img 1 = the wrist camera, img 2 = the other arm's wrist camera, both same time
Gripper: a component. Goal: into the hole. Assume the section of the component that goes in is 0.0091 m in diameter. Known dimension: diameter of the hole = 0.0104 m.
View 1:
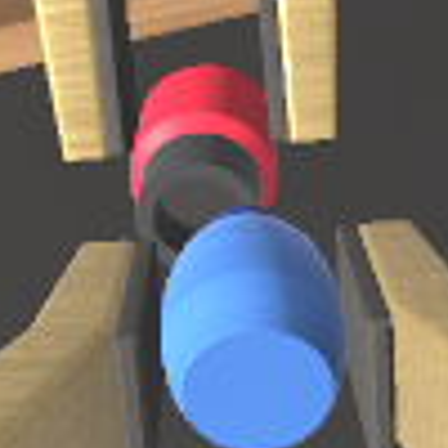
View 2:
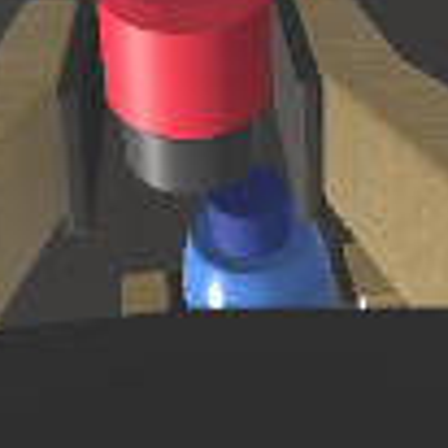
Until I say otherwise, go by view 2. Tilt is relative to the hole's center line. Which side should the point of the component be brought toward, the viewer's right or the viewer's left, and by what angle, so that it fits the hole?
The viewer's right, 4°
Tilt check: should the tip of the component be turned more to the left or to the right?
right
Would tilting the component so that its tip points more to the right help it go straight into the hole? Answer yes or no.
yes
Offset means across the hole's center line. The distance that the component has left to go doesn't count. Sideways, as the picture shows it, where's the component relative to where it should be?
Too far right
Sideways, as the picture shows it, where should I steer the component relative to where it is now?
Further left
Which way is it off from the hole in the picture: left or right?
Right
